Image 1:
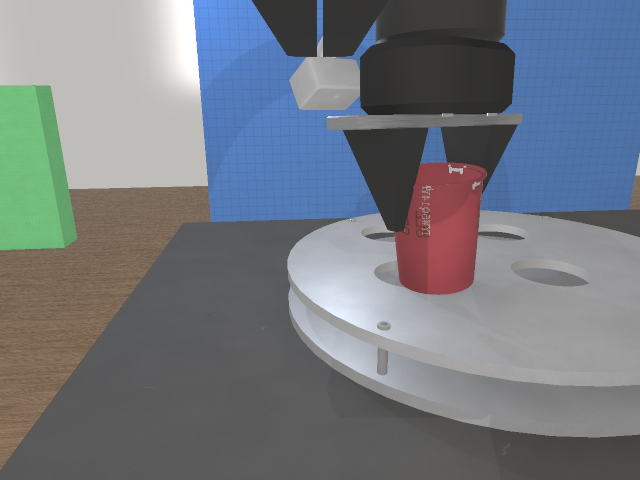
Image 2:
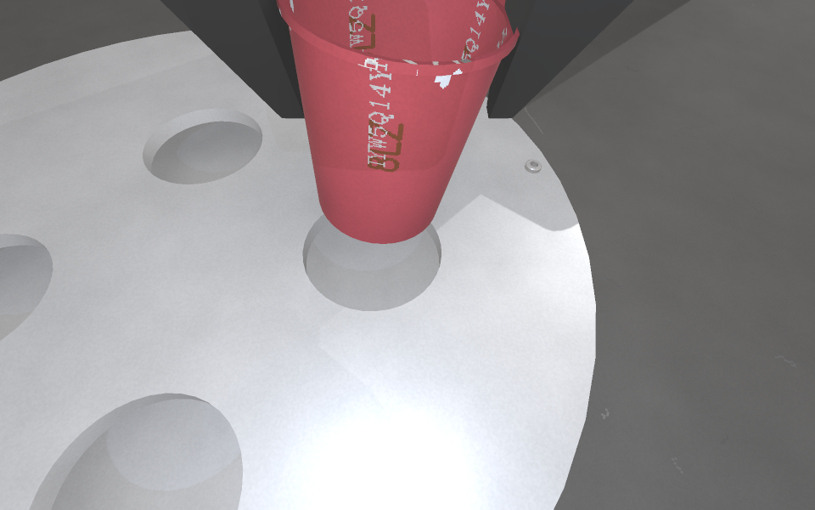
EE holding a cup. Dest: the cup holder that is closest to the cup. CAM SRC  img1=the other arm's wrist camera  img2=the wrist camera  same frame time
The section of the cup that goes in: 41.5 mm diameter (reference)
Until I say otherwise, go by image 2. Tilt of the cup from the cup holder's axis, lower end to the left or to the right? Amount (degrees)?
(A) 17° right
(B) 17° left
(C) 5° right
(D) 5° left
D
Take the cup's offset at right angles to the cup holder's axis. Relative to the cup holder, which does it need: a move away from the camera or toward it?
toward
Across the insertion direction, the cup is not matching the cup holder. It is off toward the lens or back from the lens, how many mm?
Back from the lens, 20 mm.
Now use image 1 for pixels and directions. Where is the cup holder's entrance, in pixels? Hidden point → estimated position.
(411, 273)
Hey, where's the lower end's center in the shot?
(435, 277)
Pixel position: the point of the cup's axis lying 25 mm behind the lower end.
(435, 237)
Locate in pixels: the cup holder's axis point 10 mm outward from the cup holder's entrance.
(412, 257)
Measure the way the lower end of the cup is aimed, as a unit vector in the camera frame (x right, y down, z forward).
[0.09, 0.93, 0.35]
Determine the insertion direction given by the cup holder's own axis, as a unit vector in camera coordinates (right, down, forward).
[0.01, 0.95, 0.30]
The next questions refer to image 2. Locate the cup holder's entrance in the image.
(372, 248)
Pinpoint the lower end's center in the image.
(379, 195)
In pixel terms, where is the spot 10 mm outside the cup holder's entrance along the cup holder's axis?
(371, 229)
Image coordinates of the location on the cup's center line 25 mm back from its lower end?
(386, 136)
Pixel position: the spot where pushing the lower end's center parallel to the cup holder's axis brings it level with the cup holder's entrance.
(379, 202)
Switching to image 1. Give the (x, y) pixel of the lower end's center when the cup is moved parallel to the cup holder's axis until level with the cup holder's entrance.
(435, 284)
